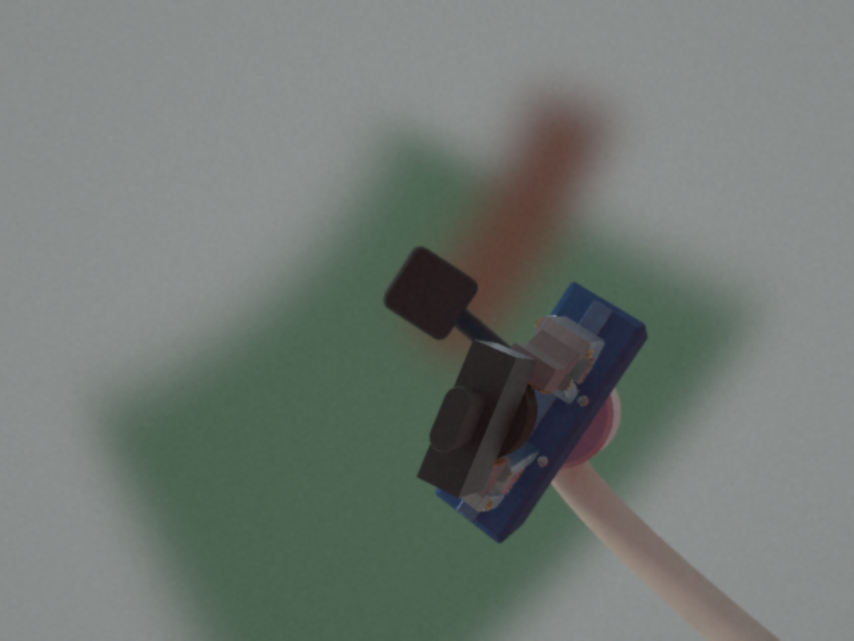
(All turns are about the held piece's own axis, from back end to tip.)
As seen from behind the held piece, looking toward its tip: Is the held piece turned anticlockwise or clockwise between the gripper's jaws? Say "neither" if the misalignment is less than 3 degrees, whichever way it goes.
Clockwise
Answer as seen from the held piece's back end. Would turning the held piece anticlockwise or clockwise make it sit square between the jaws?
Anticlockwise
